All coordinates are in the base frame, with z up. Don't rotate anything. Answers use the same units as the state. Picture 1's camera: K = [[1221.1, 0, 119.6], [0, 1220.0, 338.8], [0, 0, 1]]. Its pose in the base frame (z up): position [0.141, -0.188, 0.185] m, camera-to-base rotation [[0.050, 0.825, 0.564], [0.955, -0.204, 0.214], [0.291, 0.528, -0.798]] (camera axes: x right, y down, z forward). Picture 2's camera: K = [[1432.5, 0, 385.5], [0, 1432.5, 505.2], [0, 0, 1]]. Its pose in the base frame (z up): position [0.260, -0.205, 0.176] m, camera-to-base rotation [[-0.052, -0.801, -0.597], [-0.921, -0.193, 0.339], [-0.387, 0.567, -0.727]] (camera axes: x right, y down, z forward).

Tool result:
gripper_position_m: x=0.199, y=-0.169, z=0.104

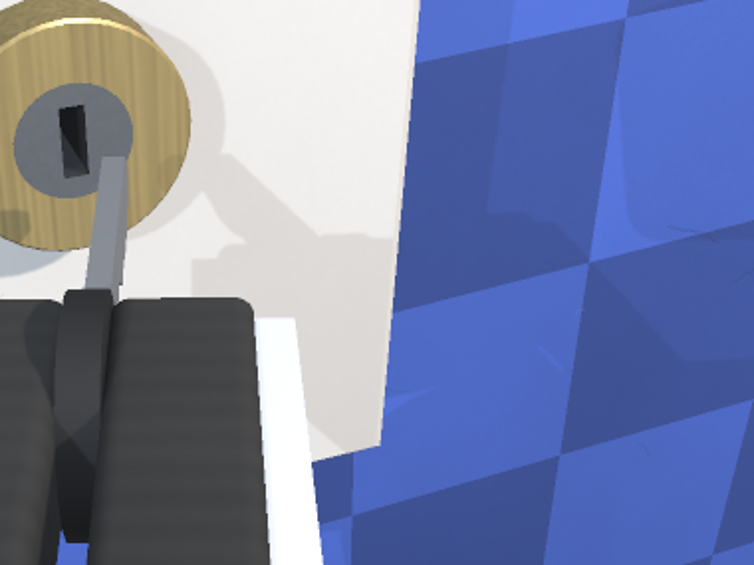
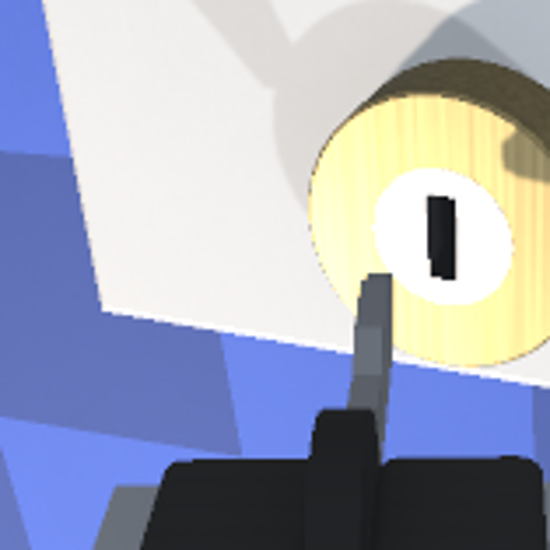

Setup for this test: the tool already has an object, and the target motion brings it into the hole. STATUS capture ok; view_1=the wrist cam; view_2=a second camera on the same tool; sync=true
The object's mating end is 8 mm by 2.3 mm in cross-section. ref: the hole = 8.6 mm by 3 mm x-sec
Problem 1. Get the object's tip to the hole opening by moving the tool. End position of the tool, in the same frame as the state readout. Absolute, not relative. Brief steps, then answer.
Now at x=0.199, y=-0.169, z=0.104
Move by x=0.000, y=-0.002, z=-0.010
x: 0.199 + 0.000 = 0.199
y: -0.169 - 0.002 = -0.171
z: 0.104 - 0.010 = 0.094
So: x=0.199, y=-0.171, z=0.094

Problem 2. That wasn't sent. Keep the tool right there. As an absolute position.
x=0.199, y=-0.169, z=0.104
